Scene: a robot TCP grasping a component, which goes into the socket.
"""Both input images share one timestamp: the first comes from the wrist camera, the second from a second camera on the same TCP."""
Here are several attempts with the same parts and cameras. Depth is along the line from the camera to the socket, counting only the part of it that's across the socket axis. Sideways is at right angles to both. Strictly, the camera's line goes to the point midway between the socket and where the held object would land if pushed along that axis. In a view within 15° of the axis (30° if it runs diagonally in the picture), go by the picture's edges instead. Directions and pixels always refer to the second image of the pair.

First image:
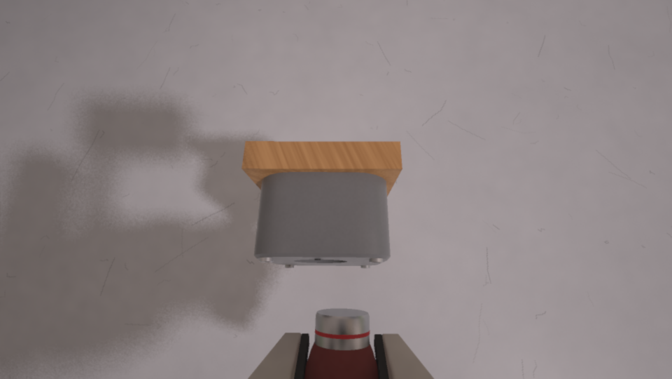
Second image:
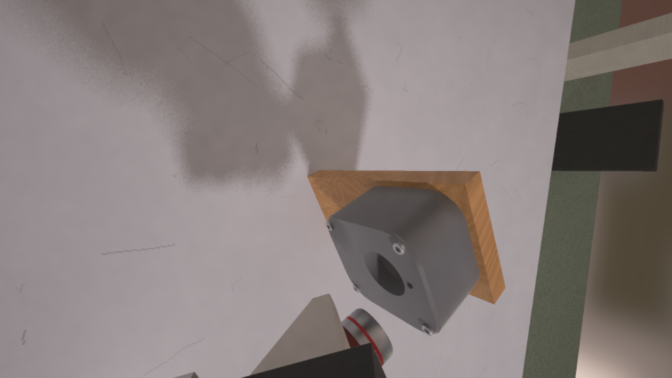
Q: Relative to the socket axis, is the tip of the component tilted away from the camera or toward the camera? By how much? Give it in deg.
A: Toward, 1.2°

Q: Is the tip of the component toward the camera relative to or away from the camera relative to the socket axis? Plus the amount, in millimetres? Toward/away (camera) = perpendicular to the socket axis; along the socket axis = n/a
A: Away, 0.6 mm
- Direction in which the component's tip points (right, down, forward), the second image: [0.77, -0.44, 0.46]
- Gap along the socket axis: 15.5 mm

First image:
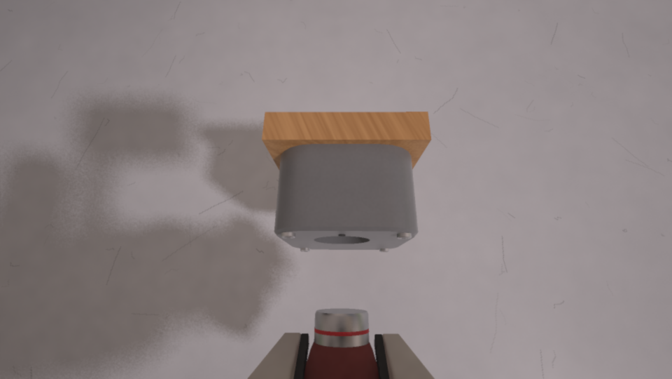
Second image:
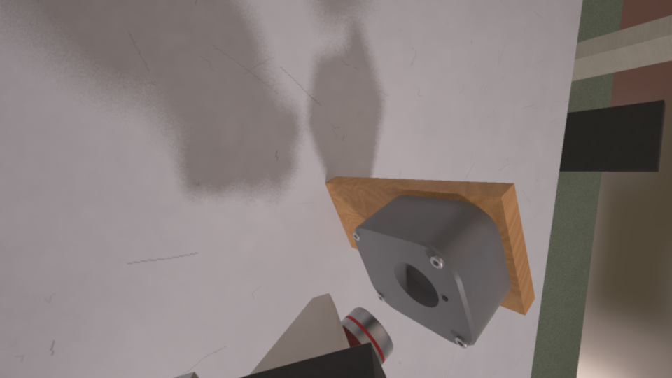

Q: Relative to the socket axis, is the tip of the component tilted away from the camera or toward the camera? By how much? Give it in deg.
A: 0.0°

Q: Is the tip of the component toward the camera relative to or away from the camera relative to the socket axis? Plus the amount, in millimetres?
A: 0.0 mm
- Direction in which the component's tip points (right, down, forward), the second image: [0.74, -0.46, 0.49]
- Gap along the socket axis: 21.6 mm

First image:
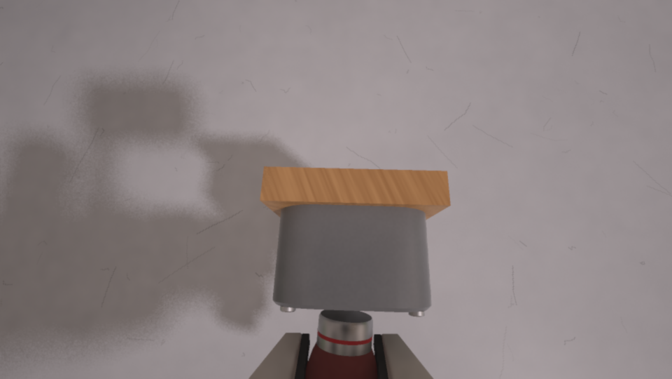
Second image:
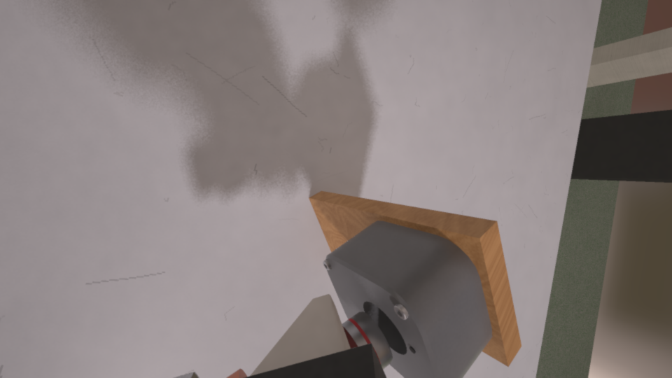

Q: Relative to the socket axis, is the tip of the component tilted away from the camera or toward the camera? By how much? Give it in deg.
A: Toward, 1.0°

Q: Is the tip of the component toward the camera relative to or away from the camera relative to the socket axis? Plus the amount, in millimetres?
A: 0.0 mm
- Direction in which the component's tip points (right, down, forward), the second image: [0.84, -0.37, 0.40]
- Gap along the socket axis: 3.7 mm

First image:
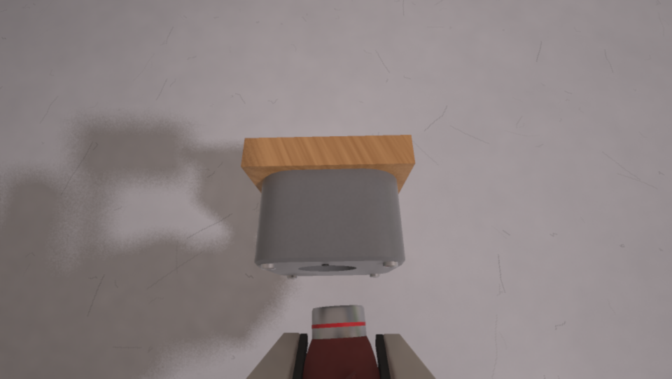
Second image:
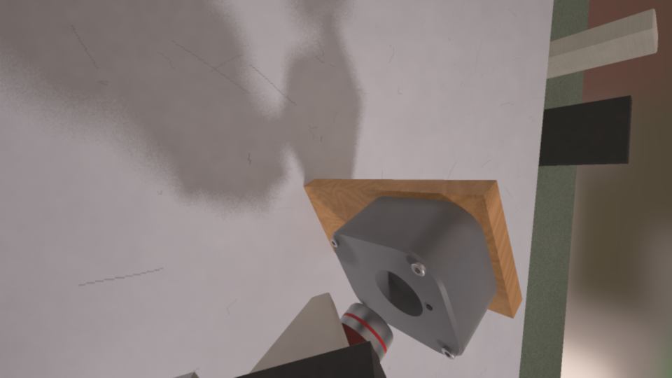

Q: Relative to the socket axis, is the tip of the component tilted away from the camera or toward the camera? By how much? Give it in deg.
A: Away, 1.8°

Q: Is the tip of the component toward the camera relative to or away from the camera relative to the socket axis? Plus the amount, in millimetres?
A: Away, 4.5 mm
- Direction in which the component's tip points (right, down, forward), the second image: [0.63, -0.51, 0.58]
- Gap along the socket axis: 11.5 mm
